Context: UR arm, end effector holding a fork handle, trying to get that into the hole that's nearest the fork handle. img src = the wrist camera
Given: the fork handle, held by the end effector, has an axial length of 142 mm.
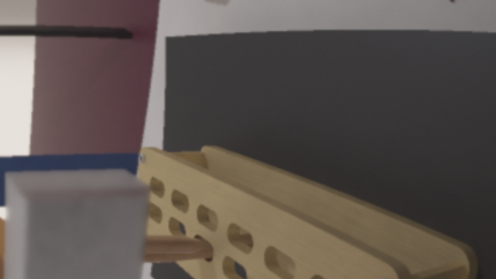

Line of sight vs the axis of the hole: 55°
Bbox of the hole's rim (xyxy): [227, 222, 253, 254]
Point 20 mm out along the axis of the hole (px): x=189, y=242
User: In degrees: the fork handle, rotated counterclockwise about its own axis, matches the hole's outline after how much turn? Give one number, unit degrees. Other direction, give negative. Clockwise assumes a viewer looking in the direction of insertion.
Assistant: -12
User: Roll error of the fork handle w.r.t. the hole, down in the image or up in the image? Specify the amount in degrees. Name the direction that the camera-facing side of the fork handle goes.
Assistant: 12° up
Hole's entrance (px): x=239, y=238
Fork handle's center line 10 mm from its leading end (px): x=169, y=244
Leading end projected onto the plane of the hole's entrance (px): x=240, y=239
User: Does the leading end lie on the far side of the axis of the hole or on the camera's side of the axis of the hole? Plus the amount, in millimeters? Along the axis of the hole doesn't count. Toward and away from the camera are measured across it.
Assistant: 0.3 mm to the camera's side
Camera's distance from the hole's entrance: 17.7 cm
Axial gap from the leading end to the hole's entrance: 17.0 mm
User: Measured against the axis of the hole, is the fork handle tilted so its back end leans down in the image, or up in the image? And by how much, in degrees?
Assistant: 4° up
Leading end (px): x=198, y=244
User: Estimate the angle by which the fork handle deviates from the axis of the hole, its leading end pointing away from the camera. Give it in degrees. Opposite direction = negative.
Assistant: -9
